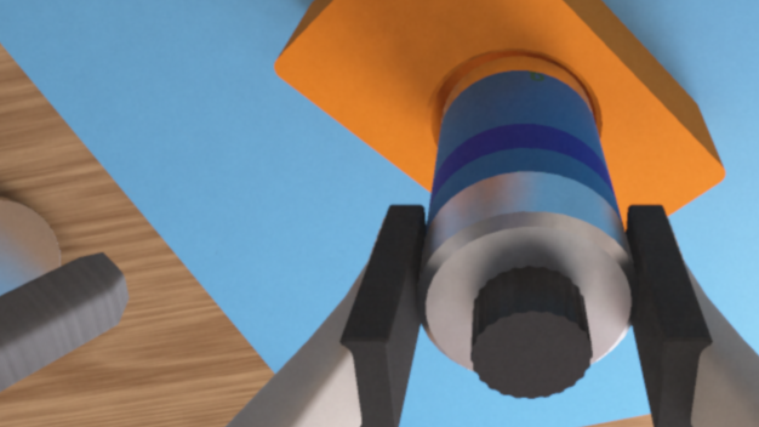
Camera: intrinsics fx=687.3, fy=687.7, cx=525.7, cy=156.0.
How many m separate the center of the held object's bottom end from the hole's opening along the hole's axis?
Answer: 0.0025 m

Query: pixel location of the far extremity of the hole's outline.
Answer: [513, 194]

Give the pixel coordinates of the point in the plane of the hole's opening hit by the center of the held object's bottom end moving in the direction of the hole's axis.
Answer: [517, 119]

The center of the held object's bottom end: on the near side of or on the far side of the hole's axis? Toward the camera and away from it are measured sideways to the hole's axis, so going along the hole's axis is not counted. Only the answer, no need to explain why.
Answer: near side

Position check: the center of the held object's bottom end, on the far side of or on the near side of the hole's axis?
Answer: near side

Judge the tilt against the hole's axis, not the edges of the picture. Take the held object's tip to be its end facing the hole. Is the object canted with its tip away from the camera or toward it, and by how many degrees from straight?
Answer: Tip away from the camera, 5°

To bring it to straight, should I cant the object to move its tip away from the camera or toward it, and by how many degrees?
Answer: Tip toward the camera, 5°

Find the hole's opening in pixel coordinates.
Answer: [513, 128]

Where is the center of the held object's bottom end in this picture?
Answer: [517, 123]
